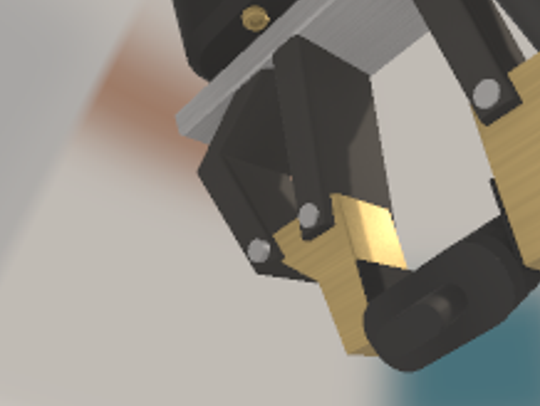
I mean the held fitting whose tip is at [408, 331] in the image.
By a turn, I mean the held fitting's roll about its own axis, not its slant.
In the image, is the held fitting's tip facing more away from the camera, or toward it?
Toward

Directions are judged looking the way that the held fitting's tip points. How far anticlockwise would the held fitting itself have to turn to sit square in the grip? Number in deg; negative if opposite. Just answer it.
5
